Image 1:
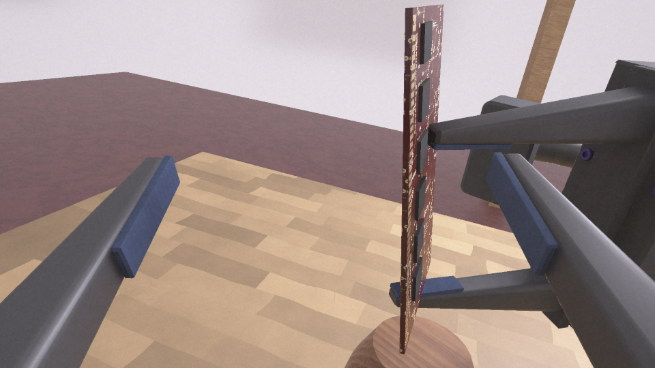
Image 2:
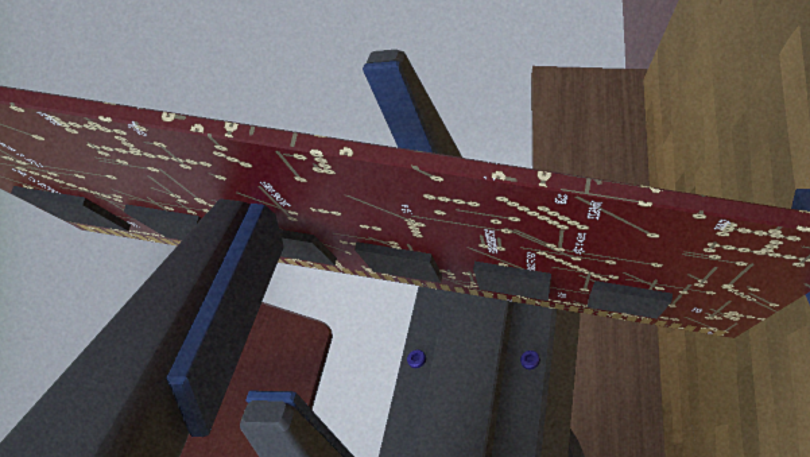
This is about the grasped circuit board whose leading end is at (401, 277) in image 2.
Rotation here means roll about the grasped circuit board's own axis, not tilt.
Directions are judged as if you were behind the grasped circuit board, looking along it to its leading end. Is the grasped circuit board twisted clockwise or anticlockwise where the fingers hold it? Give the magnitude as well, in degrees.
10 degrees clockwise
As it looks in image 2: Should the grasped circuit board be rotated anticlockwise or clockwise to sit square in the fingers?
Anticlockwise
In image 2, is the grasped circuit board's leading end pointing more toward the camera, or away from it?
Away
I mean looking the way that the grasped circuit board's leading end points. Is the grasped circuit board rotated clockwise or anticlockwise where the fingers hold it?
Clockwise
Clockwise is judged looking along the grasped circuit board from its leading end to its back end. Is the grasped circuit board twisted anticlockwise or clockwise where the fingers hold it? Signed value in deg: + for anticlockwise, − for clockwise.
10
